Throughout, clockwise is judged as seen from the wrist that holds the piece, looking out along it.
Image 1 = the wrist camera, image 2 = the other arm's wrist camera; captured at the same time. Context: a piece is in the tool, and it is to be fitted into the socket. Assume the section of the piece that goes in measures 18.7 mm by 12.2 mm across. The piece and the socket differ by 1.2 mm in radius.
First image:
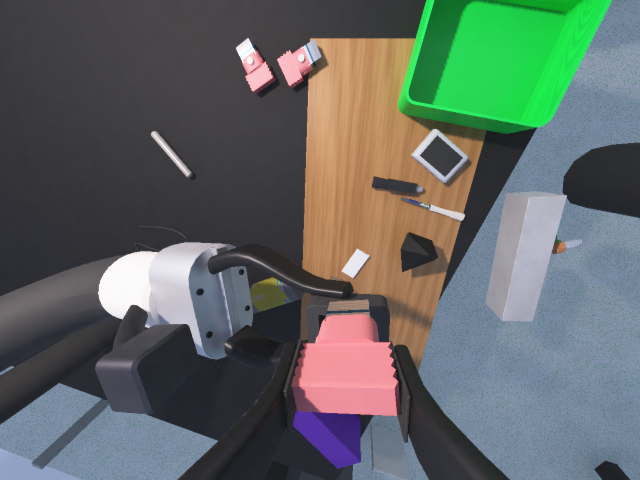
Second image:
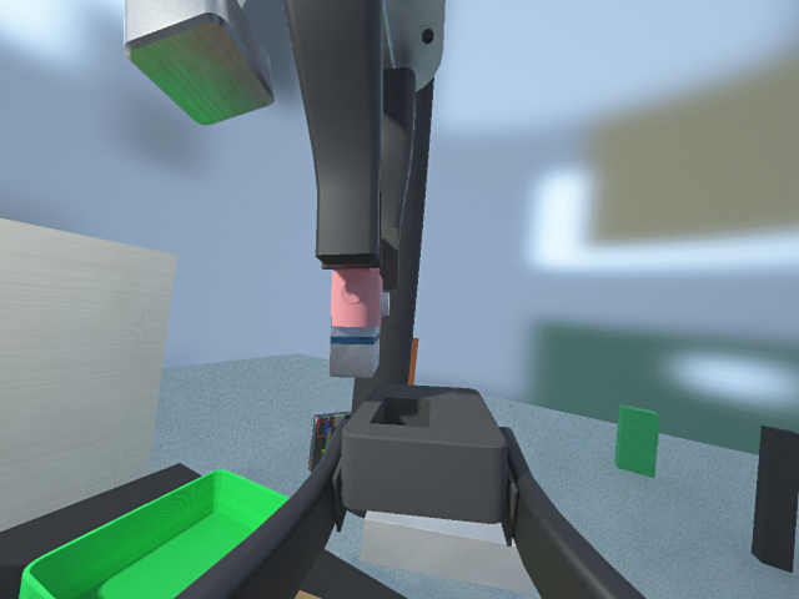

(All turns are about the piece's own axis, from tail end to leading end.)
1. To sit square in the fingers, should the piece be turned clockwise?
Yes

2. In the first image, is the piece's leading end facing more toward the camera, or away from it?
Away
